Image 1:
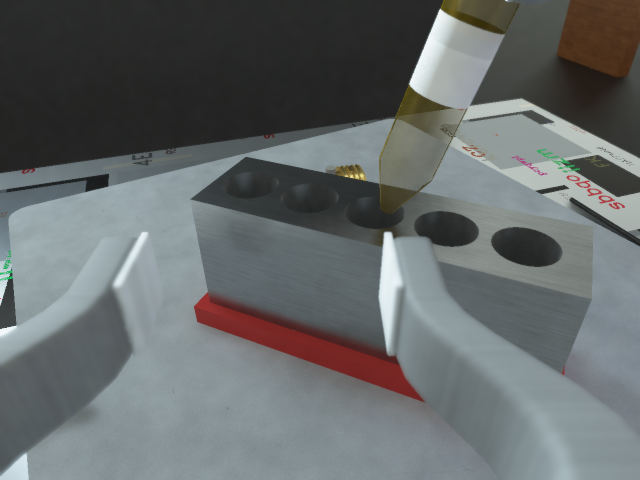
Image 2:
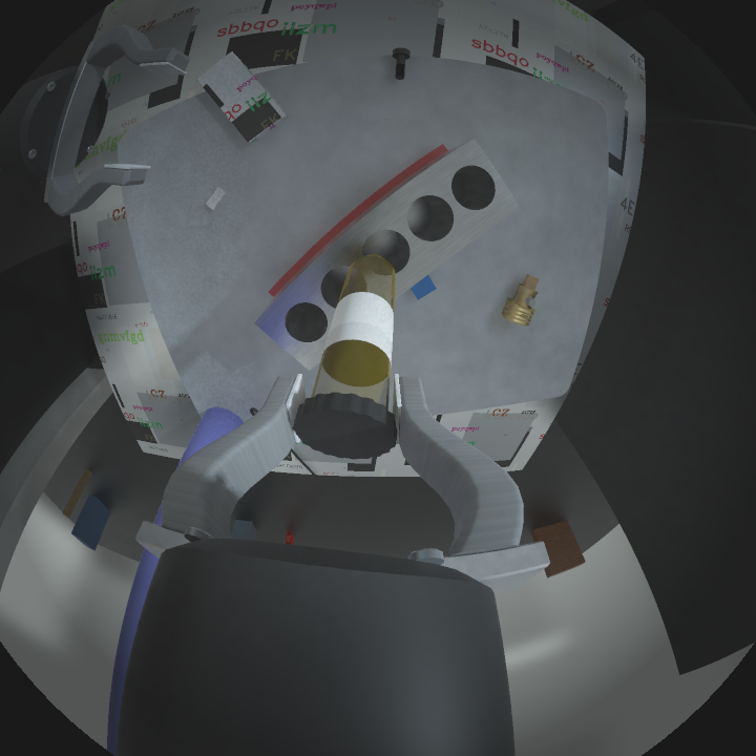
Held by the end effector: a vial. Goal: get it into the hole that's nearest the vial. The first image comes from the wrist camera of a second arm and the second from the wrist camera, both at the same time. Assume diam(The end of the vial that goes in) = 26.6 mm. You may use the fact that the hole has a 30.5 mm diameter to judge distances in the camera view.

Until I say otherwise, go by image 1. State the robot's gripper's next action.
Tilt the vial's rear end 18 degrees left, pivoting on its tip. Shift the vial 6.0 mm left and 5.0 mm away from the camera. Then guide it straight in.
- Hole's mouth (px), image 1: (374, 212)
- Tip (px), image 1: (386, 209)
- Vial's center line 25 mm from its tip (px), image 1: (406, 166)
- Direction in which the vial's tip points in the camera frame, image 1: [-0.29, 0.77, 0.57]
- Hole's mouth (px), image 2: (386, 252)
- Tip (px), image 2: (375, 257)
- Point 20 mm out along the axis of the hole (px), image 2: (389, 258)
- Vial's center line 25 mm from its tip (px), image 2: (371, 277)
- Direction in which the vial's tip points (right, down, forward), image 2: [0.07, -0.77, 0.64]
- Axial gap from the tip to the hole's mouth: 4.8 mm
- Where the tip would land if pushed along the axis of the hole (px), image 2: (374, 256)
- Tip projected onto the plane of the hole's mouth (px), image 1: (386, 218)
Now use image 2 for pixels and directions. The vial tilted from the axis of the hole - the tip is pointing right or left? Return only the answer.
Right
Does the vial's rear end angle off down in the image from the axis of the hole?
Yes
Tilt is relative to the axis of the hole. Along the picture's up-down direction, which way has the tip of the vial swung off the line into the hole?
Upward
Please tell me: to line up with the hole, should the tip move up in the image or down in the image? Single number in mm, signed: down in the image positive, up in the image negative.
-2.4
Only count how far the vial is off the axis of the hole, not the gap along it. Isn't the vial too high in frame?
No
